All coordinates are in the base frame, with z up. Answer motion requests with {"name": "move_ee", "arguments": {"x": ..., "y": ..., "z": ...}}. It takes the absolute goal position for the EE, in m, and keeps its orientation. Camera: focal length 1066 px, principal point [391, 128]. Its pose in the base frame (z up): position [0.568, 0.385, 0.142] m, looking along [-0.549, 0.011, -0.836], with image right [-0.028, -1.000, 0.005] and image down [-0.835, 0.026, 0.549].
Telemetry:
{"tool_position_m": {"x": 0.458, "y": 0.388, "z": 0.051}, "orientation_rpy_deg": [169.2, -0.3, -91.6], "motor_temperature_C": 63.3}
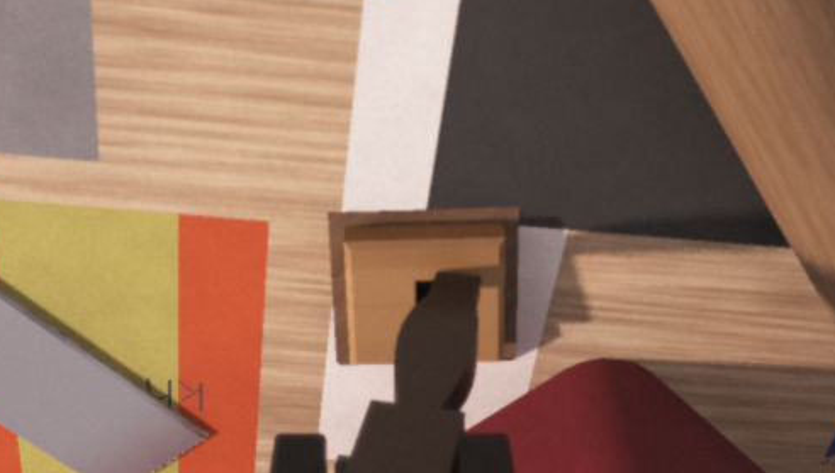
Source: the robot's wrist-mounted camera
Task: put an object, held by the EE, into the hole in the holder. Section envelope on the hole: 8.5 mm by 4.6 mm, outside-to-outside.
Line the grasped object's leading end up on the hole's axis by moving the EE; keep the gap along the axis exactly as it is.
{"name": "move_ee", "arguments": {"x": 0.456, "y": 0.391, "z": 0.051}}
